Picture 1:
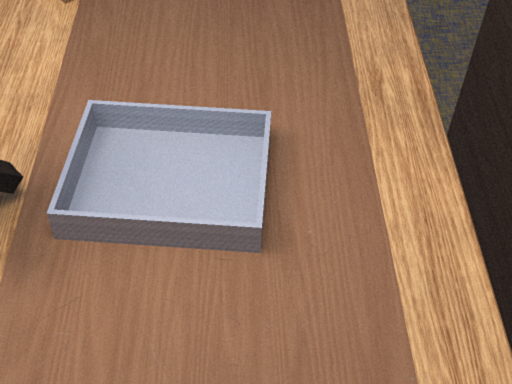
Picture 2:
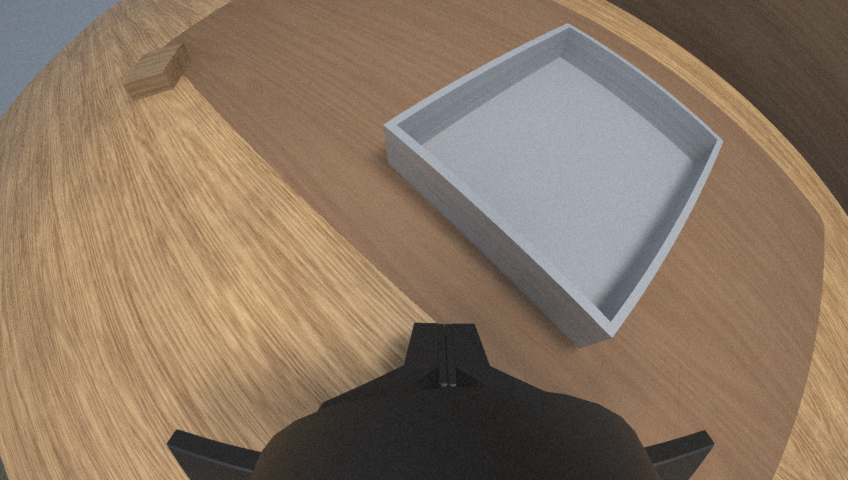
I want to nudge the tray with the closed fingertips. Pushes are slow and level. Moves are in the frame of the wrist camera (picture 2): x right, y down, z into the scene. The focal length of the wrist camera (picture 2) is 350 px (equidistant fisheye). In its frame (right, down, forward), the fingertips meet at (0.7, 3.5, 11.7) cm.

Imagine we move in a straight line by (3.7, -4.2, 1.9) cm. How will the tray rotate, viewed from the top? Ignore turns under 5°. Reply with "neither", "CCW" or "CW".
neither

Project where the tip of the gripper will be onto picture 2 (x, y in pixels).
(533, 221)
